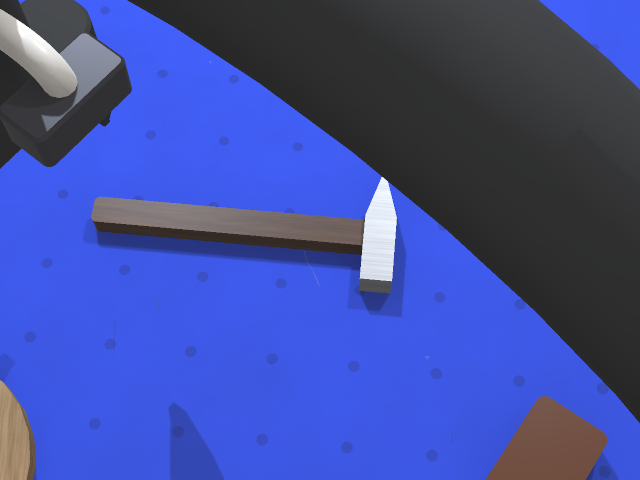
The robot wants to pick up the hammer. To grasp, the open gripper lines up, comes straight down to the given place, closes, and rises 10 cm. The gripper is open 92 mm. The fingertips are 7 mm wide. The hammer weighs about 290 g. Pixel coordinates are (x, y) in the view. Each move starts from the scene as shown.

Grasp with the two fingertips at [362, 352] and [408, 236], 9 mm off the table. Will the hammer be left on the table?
Yes.

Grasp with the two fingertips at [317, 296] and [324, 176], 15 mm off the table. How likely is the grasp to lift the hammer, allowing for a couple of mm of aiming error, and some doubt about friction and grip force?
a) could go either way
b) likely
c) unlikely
a

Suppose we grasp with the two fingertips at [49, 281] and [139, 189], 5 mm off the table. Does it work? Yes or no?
No

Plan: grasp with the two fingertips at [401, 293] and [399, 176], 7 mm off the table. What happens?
A finger catches its edge, and pushes it aside.

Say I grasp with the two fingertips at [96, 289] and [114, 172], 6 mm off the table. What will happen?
It swings in the fingers, since they grip too far from its center of mass.

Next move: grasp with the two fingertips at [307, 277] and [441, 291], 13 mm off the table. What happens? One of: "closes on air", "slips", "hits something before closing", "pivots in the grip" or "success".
success

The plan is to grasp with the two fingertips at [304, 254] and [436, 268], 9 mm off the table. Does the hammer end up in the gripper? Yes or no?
Yes

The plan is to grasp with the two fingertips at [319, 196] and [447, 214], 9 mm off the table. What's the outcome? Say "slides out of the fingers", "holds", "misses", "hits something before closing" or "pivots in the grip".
holds

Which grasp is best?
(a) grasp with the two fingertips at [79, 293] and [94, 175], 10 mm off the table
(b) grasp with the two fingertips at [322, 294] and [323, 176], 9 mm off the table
(b)
